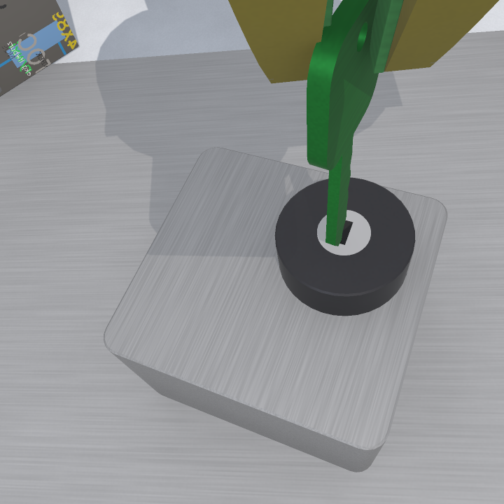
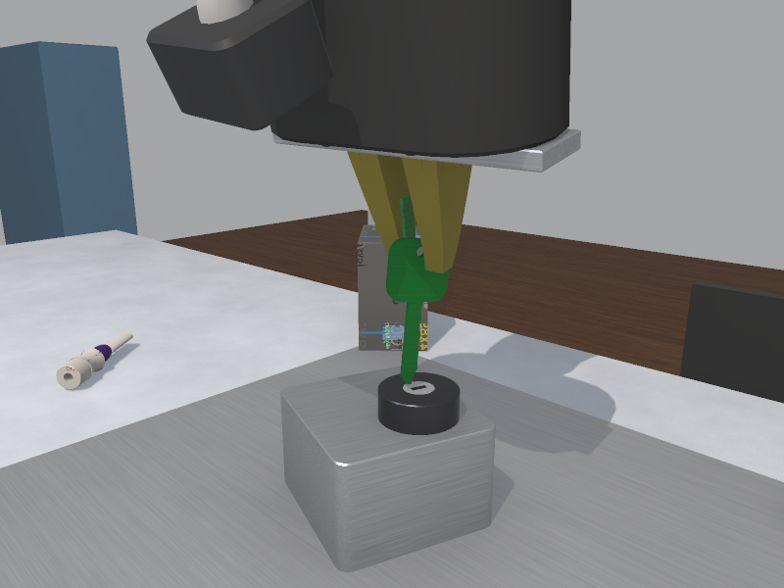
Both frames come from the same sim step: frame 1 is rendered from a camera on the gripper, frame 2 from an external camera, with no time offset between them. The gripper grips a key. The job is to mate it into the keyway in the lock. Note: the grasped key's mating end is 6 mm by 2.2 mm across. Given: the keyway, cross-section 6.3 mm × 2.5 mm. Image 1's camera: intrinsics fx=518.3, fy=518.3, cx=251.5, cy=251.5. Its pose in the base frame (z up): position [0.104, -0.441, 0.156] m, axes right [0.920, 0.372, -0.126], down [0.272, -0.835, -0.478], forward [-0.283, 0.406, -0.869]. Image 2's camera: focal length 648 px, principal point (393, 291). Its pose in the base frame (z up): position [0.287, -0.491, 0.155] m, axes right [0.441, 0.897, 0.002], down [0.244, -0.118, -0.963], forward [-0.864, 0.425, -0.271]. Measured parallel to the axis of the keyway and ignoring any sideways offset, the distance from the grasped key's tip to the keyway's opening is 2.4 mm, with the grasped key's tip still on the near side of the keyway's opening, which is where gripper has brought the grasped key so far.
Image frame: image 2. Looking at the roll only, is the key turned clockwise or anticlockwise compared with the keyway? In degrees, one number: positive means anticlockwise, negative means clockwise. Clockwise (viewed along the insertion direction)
-5
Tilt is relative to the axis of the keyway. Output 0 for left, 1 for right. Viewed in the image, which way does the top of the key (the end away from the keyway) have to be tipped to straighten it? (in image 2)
0
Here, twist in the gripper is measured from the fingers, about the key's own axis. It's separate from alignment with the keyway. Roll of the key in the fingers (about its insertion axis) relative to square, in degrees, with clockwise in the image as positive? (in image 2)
30°
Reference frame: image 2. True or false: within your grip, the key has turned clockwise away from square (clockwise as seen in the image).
True
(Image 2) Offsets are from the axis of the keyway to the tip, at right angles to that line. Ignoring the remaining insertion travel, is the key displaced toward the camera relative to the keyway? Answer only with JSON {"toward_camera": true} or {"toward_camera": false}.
{"toward_camera": true}
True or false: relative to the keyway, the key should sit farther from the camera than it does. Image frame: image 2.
True
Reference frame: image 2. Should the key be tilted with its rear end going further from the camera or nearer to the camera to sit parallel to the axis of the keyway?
nearer
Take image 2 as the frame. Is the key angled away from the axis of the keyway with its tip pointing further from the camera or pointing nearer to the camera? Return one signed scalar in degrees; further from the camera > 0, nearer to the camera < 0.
-2
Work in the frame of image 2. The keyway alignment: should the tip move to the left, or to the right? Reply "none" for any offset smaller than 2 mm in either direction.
right
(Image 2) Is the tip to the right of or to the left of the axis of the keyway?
left
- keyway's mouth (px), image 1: (343, 232)
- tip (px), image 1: (335, 241)
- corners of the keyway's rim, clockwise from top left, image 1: (342, 219), (353, 222), (344, 245), (334, 242)
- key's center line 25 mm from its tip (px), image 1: (341, 162)
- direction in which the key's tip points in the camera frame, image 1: [0.09, 0.55, 0.83]
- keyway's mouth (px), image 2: (418, 387)
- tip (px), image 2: (408, 383)
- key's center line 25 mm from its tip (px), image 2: (413, 319)
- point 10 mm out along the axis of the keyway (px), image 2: (419, 363)
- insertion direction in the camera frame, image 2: [0.00, 0.96, 0.27]
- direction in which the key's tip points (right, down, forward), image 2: [-0.08, 0.97, 0.24]
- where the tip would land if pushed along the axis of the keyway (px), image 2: (407, 389)
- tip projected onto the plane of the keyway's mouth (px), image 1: (335, 246)
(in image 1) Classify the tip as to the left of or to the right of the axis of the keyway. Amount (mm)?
left, 1.8 mm
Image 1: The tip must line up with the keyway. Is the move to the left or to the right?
right
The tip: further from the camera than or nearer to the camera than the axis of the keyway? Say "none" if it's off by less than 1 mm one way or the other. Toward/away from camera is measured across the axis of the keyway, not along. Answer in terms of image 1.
nearer
